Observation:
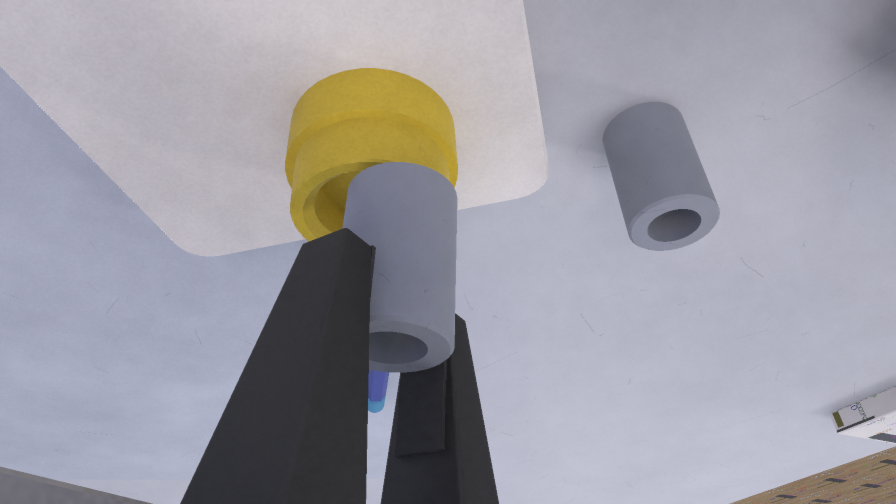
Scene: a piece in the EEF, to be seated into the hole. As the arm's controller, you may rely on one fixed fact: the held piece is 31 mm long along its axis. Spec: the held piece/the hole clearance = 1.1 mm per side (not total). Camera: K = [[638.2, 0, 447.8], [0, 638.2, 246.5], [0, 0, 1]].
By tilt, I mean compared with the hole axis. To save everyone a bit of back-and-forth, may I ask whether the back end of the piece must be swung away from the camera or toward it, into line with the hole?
Toward
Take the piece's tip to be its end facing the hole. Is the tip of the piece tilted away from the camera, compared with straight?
No
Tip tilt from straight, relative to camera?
3° toward the camera.
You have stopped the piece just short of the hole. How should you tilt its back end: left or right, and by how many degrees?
Right, 4°
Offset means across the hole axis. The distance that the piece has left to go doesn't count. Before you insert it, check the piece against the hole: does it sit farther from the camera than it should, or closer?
Closer
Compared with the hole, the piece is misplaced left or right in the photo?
Right
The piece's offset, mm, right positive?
6.0 mm
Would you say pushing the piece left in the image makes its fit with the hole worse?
No
